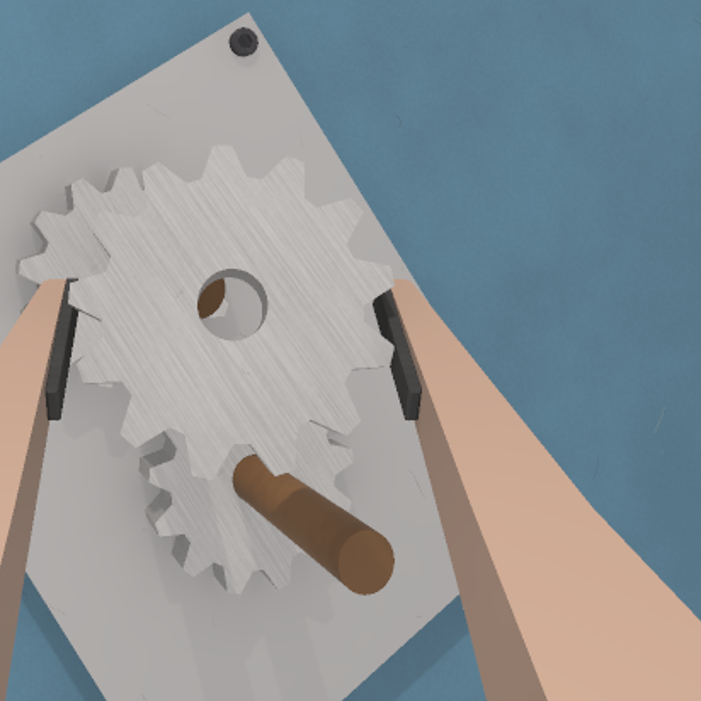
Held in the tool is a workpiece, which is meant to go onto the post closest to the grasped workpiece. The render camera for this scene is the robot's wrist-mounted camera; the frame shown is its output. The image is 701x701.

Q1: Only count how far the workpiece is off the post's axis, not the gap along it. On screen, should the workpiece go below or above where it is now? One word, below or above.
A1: above

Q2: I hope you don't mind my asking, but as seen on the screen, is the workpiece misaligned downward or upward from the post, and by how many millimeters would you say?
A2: Downward, 2 mm

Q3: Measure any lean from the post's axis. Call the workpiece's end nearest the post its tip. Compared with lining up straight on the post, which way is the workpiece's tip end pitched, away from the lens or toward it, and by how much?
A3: Away from the lens, 16°

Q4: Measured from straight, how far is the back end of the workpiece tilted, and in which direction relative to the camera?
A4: 16°, toward the camera

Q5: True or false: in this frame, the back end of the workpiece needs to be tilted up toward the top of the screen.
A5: False

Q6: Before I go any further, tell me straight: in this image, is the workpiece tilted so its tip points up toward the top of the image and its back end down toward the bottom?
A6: No

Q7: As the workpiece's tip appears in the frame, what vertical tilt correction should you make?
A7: Tip tilted up

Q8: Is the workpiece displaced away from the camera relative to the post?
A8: Yes

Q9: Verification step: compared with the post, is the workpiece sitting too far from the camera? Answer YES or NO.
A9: YES

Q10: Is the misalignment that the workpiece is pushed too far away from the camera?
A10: Yes
